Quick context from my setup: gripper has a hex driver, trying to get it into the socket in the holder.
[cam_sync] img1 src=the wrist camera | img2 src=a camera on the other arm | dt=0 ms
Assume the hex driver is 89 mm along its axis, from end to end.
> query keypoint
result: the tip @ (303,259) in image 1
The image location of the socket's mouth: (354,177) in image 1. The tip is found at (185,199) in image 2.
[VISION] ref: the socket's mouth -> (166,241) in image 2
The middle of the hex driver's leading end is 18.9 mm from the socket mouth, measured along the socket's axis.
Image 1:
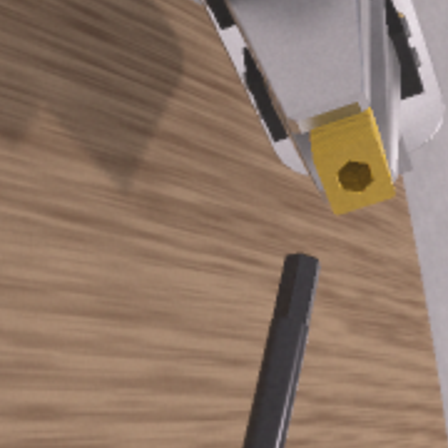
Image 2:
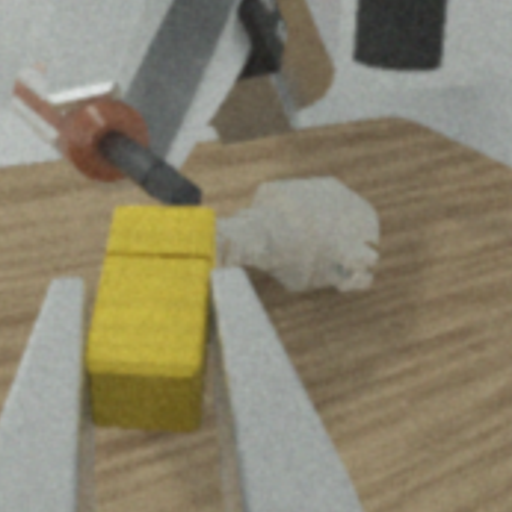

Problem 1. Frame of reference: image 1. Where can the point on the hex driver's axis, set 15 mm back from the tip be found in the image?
(282,359)
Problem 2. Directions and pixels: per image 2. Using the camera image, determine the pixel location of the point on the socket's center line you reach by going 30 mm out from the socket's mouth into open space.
(186,94)
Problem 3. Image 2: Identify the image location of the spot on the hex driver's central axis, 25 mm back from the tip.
(131,158)
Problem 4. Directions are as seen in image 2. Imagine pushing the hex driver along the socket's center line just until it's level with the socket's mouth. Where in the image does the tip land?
(173,298)
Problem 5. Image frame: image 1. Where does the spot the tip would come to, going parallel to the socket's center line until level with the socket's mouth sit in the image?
(298,192)
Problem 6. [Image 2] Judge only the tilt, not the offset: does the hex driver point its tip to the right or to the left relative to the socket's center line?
Right
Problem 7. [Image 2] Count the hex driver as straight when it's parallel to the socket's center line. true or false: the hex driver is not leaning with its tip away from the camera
true
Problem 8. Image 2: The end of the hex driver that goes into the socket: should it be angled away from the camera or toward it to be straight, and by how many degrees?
Away from the camera, 27°
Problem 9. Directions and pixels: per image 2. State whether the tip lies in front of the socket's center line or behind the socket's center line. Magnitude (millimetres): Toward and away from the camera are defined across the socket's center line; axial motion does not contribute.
9.1 mm behind
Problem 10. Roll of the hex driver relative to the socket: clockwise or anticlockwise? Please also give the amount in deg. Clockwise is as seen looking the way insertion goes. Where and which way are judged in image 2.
14° clockwise
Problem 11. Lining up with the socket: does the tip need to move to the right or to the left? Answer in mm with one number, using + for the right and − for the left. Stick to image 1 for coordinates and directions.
9.2
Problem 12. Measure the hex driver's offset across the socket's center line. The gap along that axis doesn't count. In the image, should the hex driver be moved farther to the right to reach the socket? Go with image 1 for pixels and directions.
Yes
